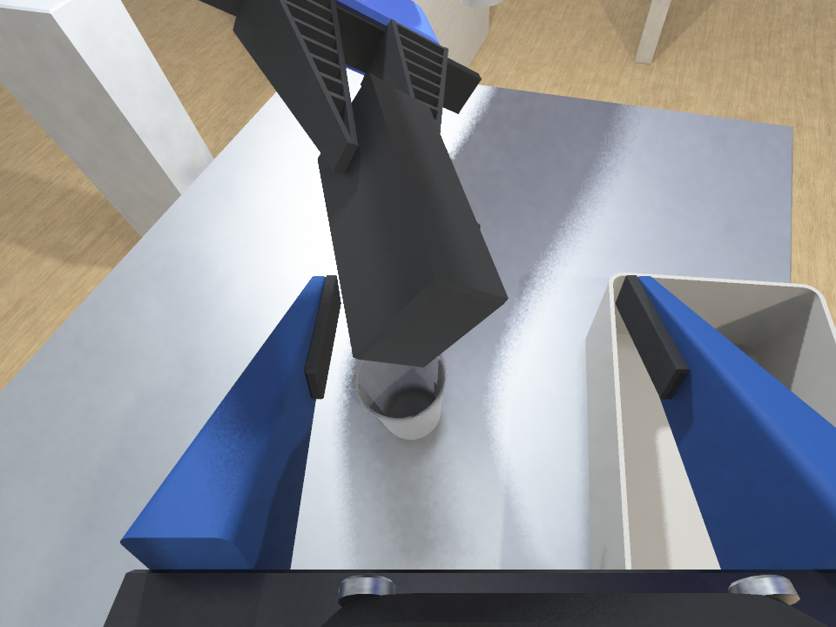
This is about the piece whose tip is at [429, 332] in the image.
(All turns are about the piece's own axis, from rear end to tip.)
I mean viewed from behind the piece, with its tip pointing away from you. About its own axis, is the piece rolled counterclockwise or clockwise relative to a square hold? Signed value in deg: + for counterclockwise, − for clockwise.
6
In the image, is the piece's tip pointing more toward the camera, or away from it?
toward
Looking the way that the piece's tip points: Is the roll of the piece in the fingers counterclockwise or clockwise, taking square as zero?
counterclockwise
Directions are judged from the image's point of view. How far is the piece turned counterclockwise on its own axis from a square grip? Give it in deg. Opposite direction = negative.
-6
